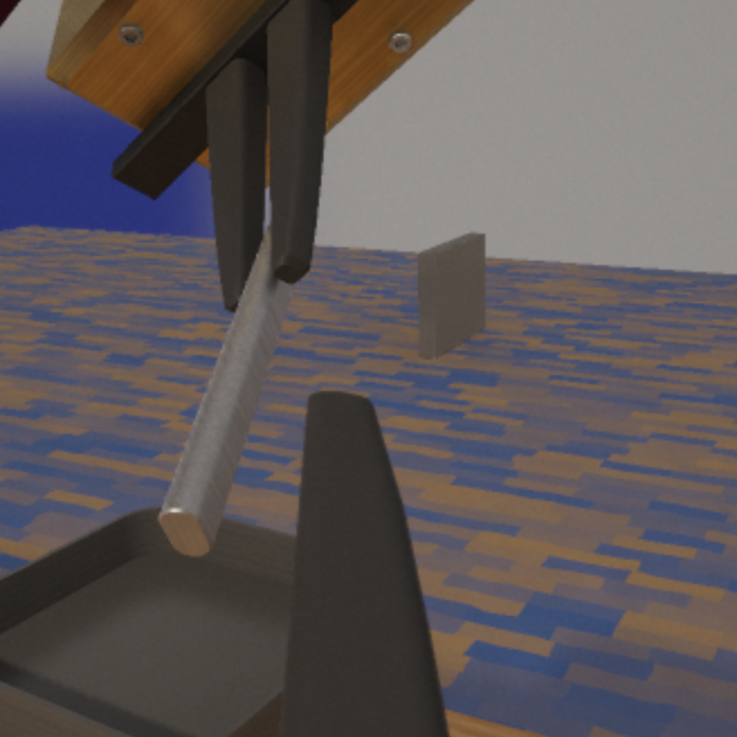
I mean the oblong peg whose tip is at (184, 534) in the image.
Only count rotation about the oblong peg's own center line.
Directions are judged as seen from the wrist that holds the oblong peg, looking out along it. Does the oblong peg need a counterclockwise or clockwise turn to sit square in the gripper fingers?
clockwise
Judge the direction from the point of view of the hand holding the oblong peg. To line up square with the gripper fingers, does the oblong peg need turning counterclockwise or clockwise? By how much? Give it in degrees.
32 degrees clockwise
